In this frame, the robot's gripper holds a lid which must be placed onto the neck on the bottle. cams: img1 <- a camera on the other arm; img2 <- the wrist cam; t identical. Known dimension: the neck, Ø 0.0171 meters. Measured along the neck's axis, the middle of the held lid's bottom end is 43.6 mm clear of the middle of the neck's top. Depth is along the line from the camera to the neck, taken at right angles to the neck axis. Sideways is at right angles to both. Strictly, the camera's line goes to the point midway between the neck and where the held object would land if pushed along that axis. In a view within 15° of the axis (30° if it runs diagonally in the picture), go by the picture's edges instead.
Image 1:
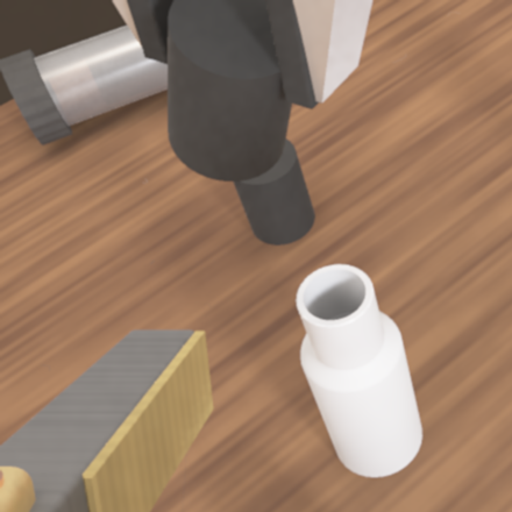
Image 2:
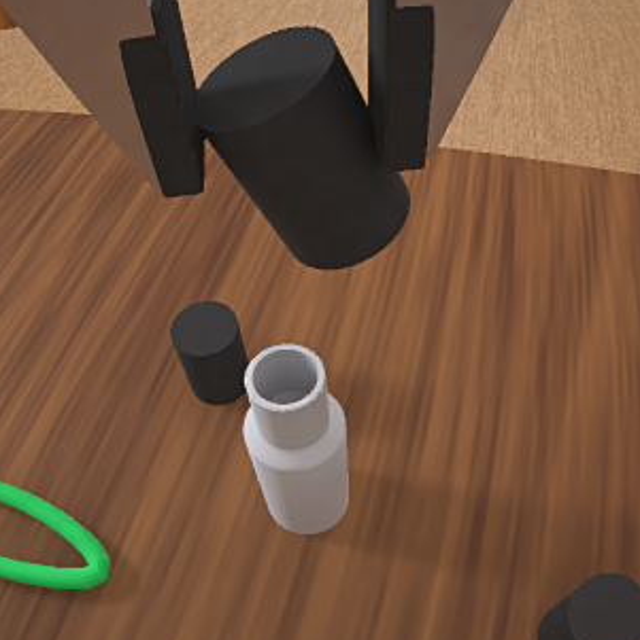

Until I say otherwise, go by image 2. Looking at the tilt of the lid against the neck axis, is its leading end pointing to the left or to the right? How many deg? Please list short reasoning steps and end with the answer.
Leading end at (347, 216)
20 mm back along its center line: (292, 126)
If it were straight, that would be at (342, 111)
The difference has a component of 51.3 px to the left
At about 7.19 px/mm, that's 51.3 / 7.19 = 7.1 mm
Its rear end leans asin(7.1 / 20) = 21° that way, so its leading end points to the right
Answer: 21 degrees right

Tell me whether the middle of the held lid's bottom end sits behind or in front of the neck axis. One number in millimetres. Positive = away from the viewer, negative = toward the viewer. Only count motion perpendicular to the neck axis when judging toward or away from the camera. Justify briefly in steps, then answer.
Image 2: leading end at (347, 216), neck at (284, 376)
Image 1: leading end at (227, 135), neck at (334, 294)
Let g be the gap along the axis, d the offset away from image 2's camera, and s the offset to the right in image 2
s ≈ 14.3 mm
In image 2 it looks 22.9 mm out along the axis: 0.55 g + 0.83 d - 0.08 s = 22.9
In image 1 it looks 34.5 mm out along the axis: 0.61 g - 0.56 d + 0.56 s = 34.5
Solving: g = 43.5 mm, d = 0.1 mm
Answer: 0.1

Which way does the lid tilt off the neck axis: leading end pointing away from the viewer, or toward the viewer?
Away
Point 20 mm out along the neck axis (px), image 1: (316, 237)
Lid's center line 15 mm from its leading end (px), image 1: (232, 84)
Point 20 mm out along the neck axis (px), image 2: (274, 318)
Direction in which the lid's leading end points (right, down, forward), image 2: [0.43, 0.62, 0.66]
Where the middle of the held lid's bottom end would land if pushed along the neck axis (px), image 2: (352, 368)
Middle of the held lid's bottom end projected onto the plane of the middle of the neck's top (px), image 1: (280, 273)

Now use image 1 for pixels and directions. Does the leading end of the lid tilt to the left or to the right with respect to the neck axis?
Left

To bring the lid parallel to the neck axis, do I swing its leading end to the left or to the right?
Right
